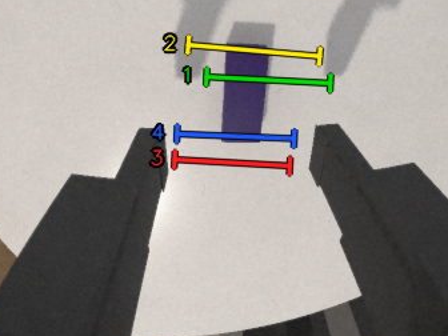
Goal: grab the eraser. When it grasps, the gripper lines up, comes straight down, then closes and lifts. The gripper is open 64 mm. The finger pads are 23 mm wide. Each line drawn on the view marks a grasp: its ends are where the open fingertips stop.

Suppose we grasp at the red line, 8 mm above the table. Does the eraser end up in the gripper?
No
